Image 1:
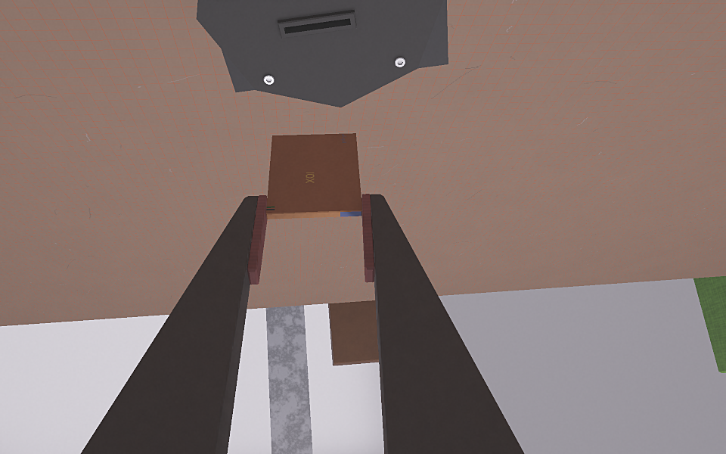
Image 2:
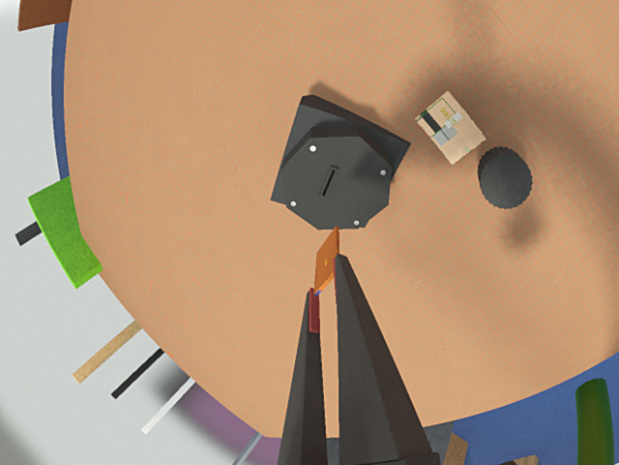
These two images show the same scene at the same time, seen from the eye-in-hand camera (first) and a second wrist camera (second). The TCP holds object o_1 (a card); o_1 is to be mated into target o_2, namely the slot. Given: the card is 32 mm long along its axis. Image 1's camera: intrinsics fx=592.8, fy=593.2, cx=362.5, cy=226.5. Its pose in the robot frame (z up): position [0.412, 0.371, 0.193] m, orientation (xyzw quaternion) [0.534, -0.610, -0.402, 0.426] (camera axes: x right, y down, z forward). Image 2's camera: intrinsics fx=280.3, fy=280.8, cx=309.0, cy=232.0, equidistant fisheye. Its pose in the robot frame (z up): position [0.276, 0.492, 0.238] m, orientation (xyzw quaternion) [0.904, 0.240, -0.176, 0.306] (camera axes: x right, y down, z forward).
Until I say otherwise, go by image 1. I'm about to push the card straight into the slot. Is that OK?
Not yet. Roll the card 8 degrees counterclockwise, as seen from its rear end. Then guide it straight in.
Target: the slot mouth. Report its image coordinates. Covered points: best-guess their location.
(317, 26)
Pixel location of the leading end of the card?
(314, 136)
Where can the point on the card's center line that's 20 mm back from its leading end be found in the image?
(314, 183)
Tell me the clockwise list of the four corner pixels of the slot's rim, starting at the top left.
(283, 27), (349, 18), (350, 24), (285, 33)
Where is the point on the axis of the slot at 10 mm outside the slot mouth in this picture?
(316, 40)
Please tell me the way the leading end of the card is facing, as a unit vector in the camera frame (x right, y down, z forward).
[-0.06, -0.72, 0.69]
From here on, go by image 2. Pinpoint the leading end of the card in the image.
(327, 240)
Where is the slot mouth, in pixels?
(328, 183)
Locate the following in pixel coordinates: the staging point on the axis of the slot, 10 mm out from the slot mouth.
(328, 190)
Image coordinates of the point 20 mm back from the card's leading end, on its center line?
(326, 266)
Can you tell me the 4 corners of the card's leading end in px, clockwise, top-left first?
(335, 225), (339, 227), (319, 253), (316, 252)
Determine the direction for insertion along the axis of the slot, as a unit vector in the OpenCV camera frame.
[0.06, -0.65, 0.76]
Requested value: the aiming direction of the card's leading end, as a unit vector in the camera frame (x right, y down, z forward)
[0.07, -0.66, 0.75]
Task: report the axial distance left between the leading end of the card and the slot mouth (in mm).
65.4
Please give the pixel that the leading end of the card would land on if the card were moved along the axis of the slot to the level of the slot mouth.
(328, 183)
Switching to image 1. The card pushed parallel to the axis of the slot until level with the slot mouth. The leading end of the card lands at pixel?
(317, 26)
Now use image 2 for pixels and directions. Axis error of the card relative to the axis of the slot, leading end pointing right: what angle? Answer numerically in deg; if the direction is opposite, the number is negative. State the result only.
0
